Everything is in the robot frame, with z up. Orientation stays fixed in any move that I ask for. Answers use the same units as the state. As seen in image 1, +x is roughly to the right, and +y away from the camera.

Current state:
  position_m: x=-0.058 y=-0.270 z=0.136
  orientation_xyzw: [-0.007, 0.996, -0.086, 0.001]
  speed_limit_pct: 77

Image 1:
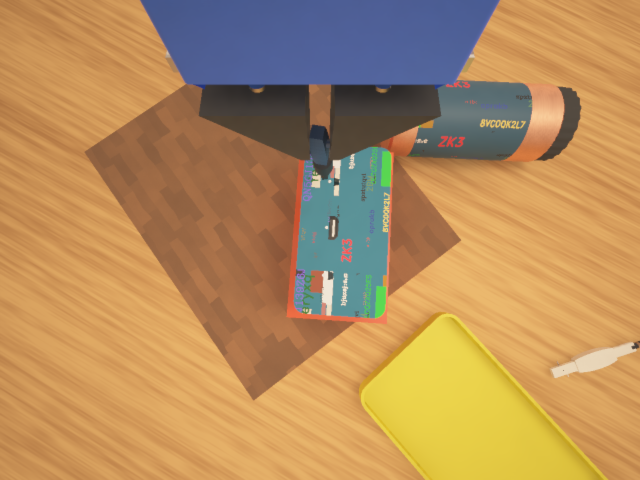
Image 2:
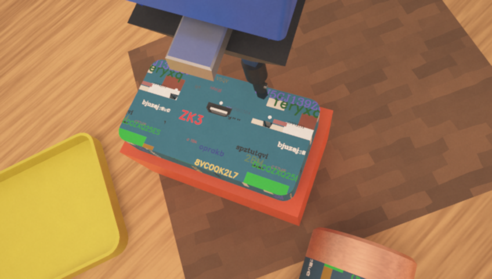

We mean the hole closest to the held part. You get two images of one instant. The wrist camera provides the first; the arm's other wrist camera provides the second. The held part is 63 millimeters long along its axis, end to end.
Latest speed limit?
77%

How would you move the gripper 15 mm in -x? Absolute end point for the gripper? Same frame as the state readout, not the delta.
x=-0.073 y=-0.270 z=0.136
